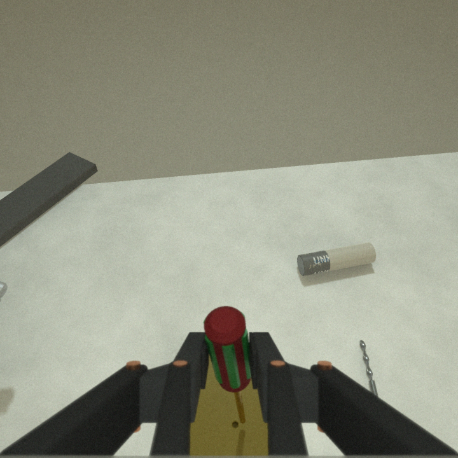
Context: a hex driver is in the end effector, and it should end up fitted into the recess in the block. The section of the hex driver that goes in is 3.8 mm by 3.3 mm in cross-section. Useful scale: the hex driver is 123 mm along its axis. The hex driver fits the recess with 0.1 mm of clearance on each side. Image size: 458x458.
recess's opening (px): [235, 424]
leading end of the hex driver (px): [242, 420]
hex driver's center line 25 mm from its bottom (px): [240, 406]
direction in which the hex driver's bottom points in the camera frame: [0.09, 0.68, 0.72]
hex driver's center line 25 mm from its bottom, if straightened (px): [244, 408]
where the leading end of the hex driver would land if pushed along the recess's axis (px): [242, 424]
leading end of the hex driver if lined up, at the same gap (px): [235, 421]
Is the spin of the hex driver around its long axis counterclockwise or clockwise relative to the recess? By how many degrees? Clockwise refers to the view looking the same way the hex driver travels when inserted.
Can't tell exactly from this view: probably between 10° clockwise and 30° counterclockwise. I'd look again from closer, or from another side.
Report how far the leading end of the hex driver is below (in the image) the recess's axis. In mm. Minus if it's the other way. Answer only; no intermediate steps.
-0.3
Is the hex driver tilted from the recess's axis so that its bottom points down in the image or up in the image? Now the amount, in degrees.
2° down
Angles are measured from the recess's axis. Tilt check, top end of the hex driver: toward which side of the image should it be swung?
Right
